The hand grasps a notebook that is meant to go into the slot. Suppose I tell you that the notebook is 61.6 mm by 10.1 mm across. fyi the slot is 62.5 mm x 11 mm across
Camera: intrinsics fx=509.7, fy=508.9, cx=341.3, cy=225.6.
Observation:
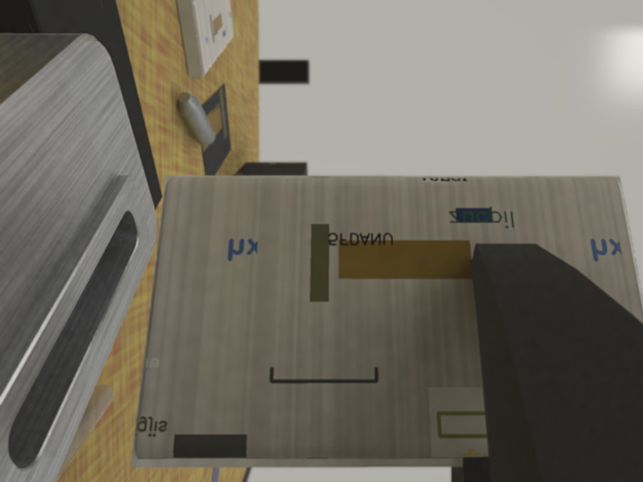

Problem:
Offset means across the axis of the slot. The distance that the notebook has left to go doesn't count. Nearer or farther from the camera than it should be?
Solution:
farther

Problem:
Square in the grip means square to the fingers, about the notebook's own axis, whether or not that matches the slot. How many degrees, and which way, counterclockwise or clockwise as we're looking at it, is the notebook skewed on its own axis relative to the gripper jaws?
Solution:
32 degrees counterclockwise

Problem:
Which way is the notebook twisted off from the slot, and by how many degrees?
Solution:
Counterclockwise, 32°

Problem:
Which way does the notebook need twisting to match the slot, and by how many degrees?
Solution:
Clockwise, 32°

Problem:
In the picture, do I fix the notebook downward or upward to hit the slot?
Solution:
Fix it downward in the picture.
